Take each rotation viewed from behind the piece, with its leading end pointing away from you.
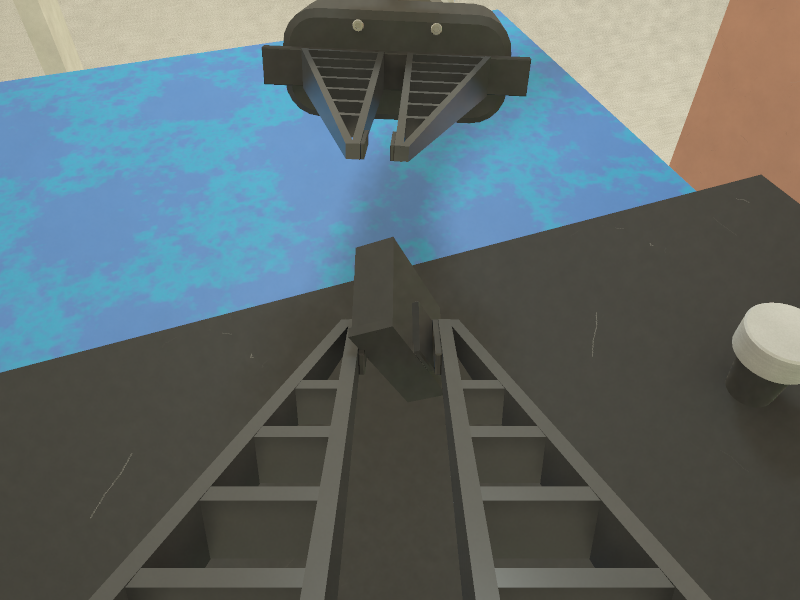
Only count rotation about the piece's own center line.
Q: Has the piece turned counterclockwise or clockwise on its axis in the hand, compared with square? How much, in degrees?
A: Counterclockwise, 23 deg
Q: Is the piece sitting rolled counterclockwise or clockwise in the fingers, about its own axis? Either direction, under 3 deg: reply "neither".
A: Counterclockwise
